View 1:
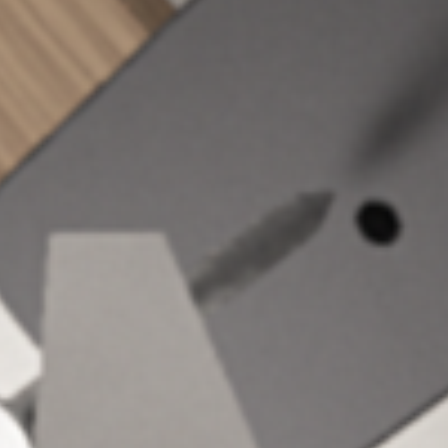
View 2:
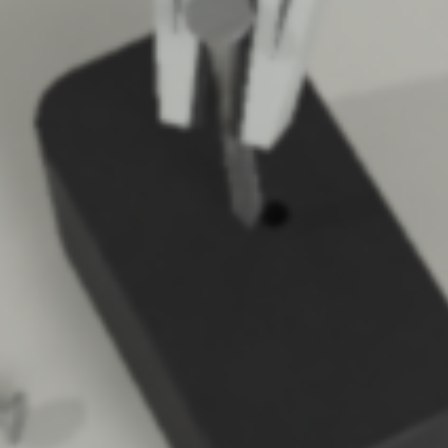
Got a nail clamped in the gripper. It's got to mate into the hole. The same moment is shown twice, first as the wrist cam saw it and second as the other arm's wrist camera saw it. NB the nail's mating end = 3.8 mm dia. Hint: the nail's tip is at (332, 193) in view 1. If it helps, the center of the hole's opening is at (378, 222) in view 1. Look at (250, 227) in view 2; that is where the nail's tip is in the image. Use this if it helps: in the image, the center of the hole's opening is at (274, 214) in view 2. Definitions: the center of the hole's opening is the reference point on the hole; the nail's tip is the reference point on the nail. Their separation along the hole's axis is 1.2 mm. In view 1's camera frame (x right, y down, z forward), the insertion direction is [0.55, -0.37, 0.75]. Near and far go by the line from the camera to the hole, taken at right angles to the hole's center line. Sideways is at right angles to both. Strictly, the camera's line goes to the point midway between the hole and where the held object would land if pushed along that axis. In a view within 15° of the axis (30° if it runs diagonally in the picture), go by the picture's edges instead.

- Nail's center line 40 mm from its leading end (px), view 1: (79, 380)
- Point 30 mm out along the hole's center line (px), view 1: (203, 374)
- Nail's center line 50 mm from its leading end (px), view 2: (220, 23)
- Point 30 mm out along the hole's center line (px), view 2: (267, 100)
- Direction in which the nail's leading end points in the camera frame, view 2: [0.04, 0.52, 0.85]
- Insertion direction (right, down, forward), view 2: [0.01, 0.51, 0.86]
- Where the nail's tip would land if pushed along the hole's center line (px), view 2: (250, 231)
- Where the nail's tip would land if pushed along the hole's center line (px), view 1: (338, 188)
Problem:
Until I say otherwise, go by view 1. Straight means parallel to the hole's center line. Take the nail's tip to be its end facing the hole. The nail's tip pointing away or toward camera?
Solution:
away
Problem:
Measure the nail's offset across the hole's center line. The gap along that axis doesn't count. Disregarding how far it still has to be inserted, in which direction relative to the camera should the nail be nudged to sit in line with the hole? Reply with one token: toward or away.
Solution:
toward
